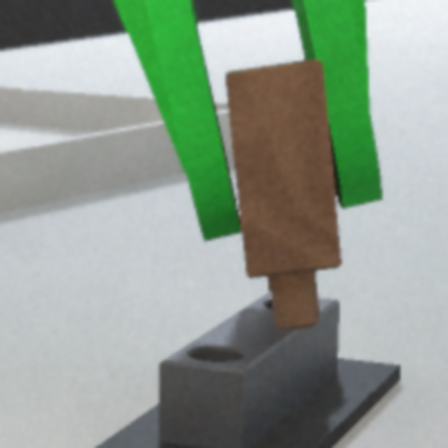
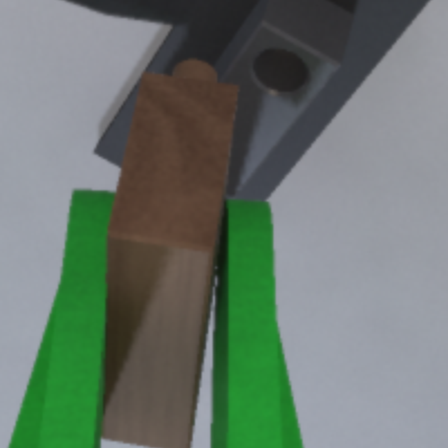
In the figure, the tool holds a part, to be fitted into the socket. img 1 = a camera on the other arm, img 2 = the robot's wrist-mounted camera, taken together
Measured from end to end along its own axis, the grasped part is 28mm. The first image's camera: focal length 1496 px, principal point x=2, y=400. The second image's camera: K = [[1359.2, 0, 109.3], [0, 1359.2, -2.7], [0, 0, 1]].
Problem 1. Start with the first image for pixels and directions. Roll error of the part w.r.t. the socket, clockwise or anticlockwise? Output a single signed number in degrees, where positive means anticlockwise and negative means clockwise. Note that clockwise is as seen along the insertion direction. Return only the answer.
+22
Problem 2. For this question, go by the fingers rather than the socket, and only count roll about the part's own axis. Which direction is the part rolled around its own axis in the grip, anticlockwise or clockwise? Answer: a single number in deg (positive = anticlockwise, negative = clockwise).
0
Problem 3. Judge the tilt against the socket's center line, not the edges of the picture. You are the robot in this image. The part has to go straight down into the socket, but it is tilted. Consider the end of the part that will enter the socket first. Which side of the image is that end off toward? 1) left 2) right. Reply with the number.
2
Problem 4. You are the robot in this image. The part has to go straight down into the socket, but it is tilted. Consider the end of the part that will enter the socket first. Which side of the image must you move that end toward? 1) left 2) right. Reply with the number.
1
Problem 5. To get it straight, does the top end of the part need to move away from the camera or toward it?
Toward
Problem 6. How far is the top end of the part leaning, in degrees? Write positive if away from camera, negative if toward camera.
+5°
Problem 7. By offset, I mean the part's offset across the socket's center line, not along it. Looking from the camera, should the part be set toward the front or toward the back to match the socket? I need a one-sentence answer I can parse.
It should be set toward the front.
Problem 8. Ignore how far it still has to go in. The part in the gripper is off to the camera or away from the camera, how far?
Away from the camera, 0.8 mm.
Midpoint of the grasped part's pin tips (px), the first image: x=293, y=309
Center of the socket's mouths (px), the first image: x=255, y=327
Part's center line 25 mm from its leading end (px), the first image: x=271, y=96
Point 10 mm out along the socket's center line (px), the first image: x=257, y=244
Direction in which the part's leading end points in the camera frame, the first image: [0.14, 0.97, 0.20]
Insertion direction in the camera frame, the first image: [0.03, 0.95, 0.30]
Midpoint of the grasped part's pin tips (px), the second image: x=189, y=145
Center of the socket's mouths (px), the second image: x=230, y=138
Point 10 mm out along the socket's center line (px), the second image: x=210, y=197
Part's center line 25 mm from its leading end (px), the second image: x=156, y=326
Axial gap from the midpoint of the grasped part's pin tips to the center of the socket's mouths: 2.1 mm
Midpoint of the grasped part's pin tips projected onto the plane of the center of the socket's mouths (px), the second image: x=193, y=134
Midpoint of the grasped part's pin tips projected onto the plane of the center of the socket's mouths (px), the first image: x=292, y=326
